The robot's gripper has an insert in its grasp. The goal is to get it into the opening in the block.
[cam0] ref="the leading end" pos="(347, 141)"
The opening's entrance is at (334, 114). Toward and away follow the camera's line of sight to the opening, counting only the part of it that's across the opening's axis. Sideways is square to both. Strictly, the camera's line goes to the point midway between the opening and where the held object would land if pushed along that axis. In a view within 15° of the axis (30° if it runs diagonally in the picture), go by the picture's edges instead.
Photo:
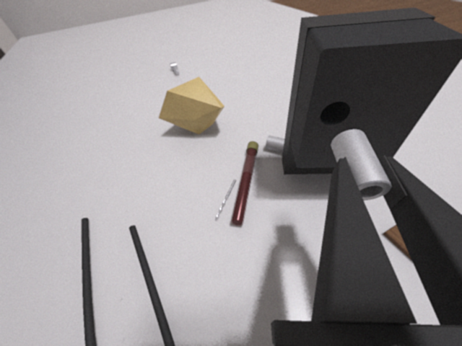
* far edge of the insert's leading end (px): (351, 149)
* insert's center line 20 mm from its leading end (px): (361, 172)
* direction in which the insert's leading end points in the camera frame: [0.03, -0.80, 0.60]
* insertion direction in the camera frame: [0.05, -0.75, 0.65]
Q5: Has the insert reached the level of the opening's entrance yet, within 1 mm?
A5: no
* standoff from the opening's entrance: 25.5 mm
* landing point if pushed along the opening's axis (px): (334, 112)
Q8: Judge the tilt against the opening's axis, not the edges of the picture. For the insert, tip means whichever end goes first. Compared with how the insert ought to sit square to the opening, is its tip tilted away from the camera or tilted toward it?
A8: Toward it
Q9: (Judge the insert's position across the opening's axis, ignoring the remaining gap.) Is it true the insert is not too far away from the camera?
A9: Yes
